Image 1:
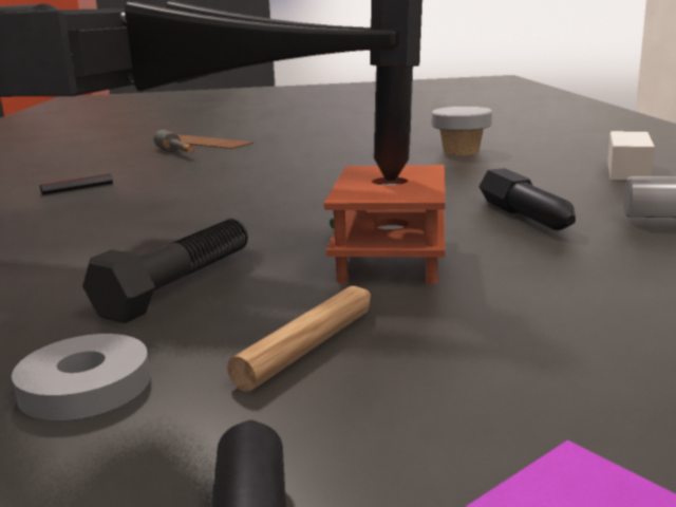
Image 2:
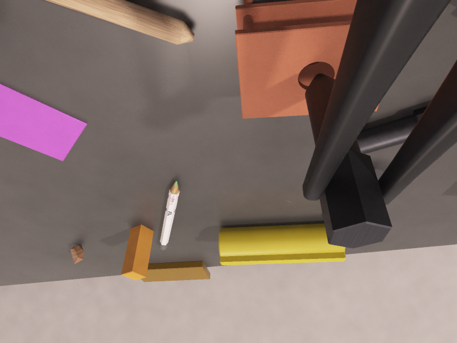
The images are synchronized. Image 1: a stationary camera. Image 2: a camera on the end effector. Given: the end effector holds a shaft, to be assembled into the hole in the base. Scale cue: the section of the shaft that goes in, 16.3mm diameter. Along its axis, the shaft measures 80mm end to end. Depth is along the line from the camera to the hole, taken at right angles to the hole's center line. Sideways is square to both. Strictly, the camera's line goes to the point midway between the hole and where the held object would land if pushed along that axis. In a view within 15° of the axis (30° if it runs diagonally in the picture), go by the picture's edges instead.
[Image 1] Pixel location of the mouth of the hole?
(389, 181)
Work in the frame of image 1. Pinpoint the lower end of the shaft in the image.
(390, 179)
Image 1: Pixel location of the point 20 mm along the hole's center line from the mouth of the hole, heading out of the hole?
(389, 137)
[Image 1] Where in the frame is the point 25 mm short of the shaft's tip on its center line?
(392, 124)
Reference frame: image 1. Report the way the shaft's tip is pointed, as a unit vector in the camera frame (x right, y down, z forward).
[-0.01, 0.95, 0.30]
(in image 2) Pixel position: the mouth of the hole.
(316, 76)
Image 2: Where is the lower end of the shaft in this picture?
(319, 77)
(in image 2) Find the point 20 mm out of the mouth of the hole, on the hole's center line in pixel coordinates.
(322, 106)
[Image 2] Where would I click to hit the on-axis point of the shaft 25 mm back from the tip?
(329, 117)
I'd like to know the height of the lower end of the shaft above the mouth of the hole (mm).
0
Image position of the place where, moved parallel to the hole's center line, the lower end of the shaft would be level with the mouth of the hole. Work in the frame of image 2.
(319, 77)
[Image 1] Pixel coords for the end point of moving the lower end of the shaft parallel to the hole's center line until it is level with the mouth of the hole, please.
(390, 180)
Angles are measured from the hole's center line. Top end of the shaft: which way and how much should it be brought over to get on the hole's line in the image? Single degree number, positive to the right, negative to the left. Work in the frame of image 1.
-3°
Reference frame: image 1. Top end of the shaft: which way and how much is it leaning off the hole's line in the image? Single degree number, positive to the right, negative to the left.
3°
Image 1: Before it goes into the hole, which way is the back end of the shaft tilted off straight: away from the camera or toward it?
The back end is tilted 2° away from the camera.
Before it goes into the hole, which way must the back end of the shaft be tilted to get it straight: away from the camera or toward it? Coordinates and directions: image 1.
The back end must be tilted 2° toward the camera.
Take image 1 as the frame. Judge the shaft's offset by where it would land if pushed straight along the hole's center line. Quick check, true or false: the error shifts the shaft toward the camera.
False
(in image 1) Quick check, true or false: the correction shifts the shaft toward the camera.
True
